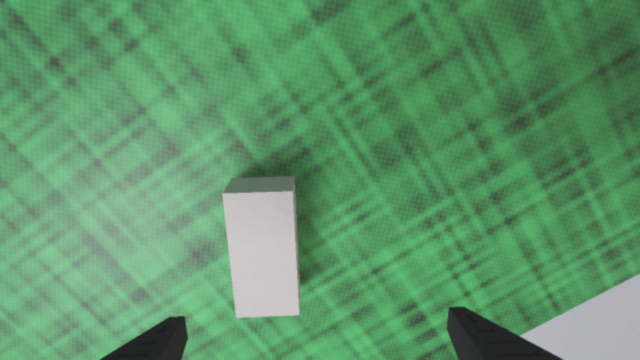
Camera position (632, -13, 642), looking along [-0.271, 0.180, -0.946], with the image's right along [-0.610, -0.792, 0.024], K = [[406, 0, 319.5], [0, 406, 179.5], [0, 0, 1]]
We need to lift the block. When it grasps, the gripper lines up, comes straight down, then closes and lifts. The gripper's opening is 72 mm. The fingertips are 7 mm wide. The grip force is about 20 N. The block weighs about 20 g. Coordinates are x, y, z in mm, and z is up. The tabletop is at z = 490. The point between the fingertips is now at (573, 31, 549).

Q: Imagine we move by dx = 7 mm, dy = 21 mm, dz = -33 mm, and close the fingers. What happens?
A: The fingers miss it, and close on air.

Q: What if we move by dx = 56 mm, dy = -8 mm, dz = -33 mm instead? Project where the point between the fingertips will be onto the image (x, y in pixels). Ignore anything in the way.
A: (224, 122)

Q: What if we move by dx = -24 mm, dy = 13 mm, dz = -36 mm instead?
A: (327, 318)

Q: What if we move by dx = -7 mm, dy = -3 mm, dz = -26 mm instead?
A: (336, 281)

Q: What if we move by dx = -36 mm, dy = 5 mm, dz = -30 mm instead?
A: (365, 338)

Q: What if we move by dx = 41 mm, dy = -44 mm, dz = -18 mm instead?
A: (351, 96)

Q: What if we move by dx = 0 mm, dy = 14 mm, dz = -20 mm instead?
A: (284, 304)
